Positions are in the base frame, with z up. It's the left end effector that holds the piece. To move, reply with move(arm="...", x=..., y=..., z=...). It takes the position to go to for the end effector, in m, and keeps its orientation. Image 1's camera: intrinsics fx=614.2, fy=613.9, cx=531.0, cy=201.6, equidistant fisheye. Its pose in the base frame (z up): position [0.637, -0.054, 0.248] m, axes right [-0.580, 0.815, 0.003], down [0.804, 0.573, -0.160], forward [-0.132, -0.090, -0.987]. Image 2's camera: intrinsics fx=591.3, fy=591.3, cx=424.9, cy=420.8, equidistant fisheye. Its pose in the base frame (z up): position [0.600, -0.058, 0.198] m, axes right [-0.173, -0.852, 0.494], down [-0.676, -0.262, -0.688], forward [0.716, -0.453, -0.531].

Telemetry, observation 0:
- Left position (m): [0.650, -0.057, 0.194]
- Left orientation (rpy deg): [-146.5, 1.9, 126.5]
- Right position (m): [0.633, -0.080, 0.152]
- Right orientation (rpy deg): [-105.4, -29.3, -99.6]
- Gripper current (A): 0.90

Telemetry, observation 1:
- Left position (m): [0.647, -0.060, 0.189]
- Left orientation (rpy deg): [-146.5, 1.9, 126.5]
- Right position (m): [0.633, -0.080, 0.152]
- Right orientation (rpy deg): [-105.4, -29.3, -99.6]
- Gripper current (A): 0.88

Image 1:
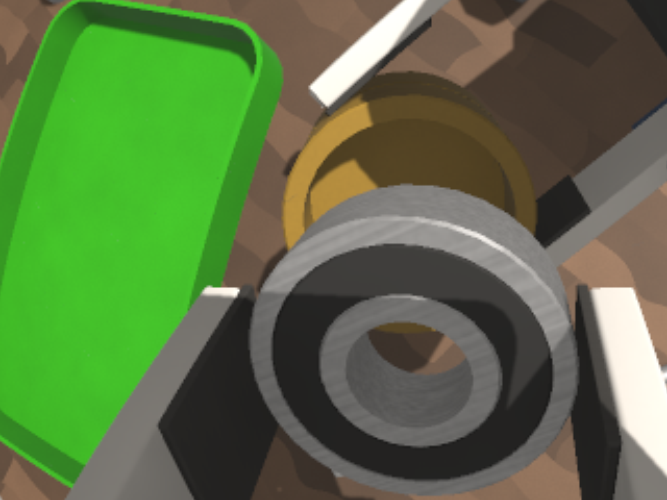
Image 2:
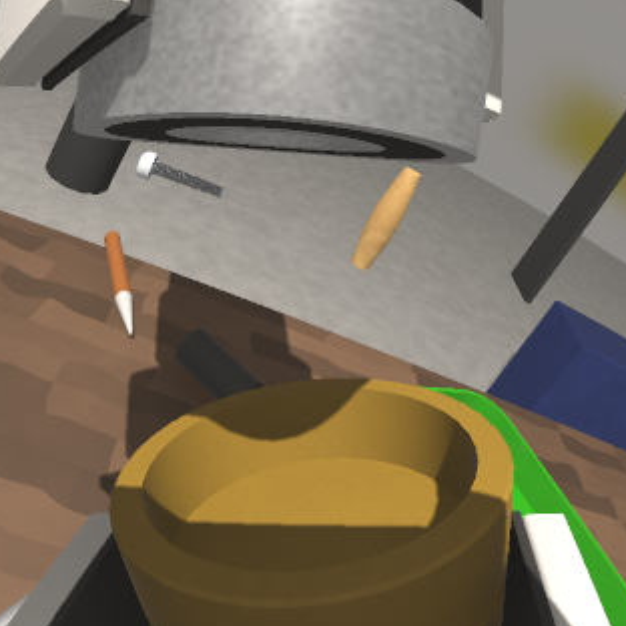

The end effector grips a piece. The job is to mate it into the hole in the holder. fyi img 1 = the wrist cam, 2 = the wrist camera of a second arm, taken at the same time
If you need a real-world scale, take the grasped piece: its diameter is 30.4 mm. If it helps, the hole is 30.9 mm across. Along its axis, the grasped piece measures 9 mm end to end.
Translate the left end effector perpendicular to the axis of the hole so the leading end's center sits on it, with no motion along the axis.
move(arm="left", x=0.647, y=-0.060, z=0.189)
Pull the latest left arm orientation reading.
[-146.5, 1.9, 126.5]
